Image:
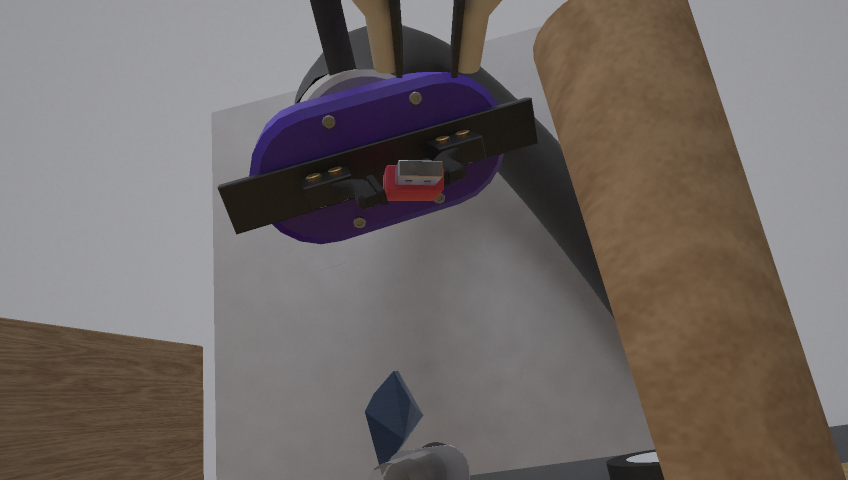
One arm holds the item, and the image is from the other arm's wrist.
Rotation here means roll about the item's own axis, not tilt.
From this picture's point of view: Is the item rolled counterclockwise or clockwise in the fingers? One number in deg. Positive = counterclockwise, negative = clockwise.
-18

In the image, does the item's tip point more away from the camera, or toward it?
Toward

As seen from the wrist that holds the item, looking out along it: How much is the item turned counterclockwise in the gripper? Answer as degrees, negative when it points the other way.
18

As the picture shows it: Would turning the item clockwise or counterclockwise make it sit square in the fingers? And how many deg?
Counterclockwise, 18 degrees

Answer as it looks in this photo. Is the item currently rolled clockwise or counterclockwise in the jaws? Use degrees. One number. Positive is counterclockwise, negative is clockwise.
-18
